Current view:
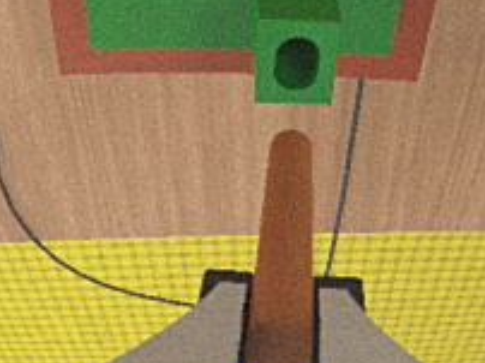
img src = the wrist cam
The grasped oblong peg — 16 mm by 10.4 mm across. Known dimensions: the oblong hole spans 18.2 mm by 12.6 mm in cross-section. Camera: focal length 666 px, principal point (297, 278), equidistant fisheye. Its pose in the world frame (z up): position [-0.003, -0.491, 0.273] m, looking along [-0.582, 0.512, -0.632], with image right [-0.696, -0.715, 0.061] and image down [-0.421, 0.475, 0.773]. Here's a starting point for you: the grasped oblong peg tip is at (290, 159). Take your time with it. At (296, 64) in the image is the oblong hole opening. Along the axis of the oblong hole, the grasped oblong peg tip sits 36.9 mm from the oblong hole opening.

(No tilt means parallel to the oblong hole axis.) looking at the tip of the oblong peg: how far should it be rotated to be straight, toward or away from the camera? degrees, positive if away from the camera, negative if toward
-14°

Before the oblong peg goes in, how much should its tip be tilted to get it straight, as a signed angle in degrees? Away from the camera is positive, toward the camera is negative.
-14°

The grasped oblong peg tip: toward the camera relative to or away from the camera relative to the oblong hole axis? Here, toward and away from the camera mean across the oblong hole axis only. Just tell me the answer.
Away

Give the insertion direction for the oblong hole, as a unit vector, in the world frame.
[0.00, 0.00, -1.00]

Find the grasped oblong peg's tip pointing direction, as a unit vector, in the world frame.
[-0.22, 0.11, -0.97]

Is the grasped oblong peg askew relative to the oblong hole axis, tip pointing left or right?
Right

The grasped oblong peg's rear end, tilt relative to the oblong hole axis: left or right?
Left

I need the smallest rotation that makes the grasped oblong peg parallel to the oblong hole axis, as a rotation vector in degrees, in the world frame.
[-6, -13, 0]
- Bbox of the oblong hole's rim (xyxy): [273, 37, 320, 90]
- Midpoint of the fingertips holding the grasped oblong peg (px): (282, 289)
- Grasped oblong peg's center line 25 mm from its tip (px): (287, 212)
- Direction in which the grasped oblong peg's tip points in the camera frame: [0.02, -0.60, 0.80]
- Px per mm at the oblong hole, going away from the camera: 3.0
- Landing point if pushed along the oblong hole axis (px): (283, 76)
